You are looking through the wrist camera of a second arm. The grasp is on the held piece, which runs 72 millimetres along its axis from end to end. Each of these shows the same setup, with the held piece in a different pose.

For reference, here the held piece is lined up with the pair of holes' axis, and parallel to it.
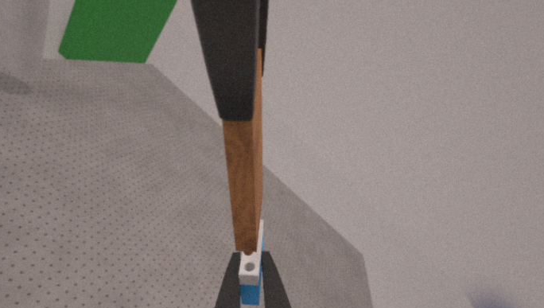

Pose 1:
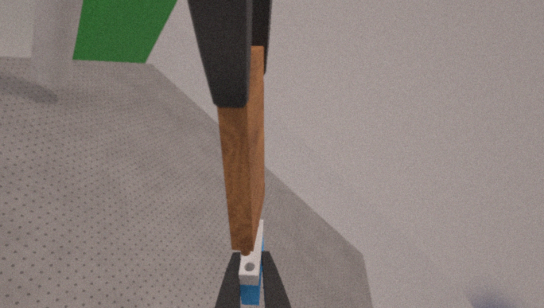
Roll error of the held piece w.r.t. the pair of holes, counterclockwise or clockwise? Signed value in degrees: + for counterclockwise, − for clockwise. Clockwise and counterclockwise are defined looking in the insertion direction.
-3
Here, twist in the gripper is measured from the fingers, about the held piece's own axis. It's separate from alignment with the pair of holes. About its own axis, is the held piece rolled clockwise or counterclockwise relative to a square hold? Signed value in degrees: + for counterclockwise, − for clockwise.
0
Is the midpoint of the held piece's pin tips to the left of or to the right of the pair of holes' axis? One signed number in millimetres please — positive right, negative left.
-0.3
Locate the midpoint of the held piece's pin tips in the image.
(250, 231)
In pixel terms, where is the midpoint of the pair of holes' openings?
(252, 243)

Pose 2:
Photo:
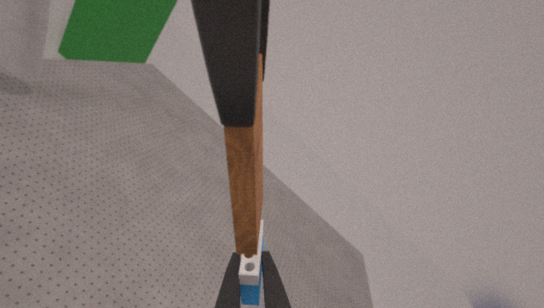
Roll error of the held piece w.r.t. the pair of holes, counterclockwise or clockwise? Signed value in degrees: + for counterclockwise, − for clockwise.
0
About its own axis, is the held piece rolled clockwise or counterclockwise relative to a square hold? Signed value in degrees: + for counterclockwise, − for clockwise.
0
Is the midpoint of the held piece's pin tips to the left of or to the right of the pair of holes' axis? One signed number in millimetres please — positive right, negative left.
0.1
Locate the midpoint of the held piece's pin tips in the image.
(251, 232)
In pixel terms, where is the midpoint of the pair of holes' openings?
(252, 243)

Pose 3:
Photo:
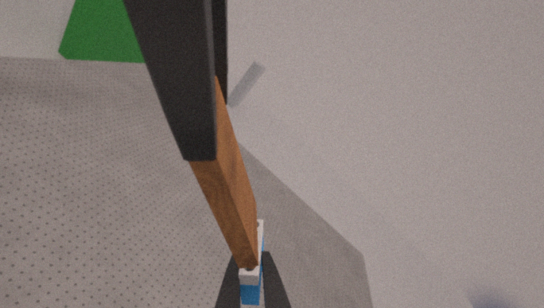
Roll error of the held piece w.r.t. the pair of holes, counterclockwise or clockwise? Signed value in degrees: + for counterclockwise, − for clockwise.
6
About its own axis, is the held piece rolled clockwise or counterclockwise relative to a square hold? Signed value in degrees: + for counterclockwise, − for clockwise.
0
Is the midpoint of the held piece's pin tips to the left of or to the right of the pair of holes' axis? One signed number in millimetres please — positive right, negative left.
0.1
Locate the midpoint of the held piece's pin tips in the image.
(252, 241)
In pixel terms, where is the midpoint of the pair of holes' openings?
(252, 243)

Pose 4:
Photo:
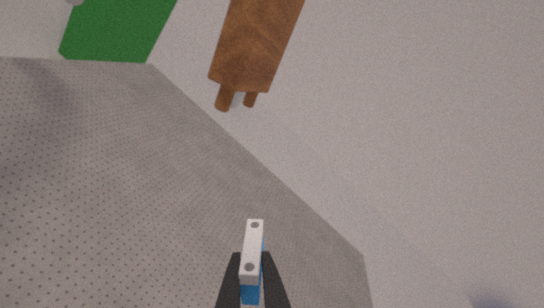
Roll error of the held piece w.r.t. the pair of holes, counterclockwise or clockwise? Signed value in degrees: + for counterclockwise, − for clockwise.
-12
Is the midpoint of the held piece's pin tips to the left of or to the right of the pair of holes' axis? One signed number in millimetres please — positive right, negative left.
-3.1
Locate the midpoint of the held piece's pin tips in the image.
(235, 108)
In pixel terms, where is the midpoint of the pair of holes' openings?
(252, 243)

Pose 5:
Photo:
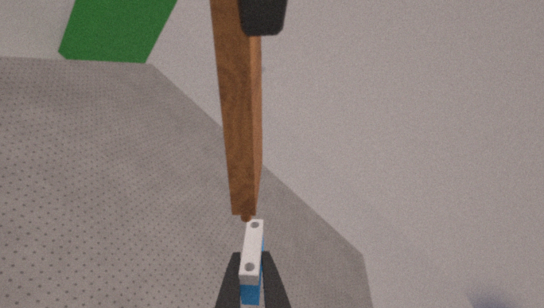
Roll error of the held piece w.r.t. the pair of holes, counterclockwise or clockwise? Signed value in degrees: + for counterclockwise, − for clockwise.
0
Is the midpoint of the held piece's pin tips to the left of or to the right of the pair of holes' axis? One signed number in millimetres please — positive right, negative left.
0.0
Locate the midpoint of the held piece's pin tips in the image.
(249, 197)
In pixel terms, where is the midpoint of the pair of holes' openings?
(252, 243)

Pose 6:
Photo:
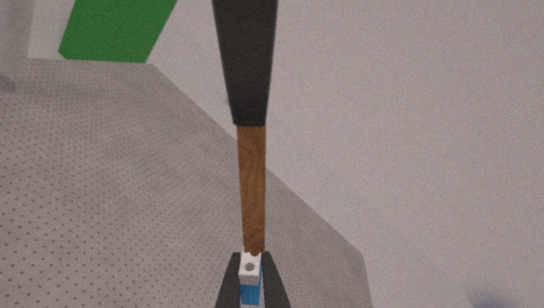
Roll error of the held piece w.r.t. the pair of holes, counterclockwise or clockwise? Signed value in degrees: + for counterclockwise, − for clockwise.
4
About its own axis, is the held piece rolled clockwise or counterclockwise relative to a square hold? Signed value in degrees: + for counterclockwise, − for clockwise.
2
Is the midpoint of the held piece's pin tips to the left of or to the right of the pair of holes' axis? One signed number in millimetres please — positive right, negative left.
1.7
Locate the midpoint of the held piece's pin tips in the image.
(255, 231)
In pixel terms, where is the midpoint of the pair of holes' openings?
(252, 243)

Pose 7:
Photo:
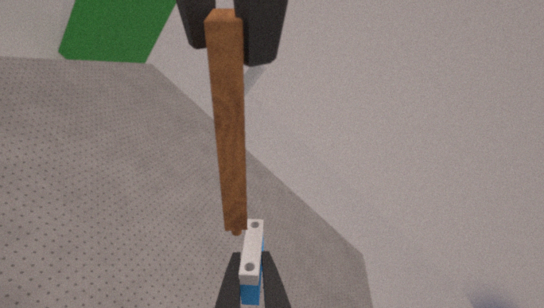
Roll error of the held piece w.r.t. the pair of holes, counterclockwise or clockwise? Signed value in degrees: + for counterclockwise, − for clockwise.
9
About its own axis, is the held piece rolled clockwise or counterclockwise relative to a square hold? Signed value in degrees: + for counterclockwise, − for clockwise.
-30
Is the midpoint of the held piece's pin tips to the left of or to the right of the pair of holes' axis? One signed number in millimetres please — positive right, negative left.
-6.3
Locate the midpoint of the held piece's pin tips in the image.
(236, 211)
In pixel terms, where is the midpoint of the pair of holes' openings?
(252, 243)
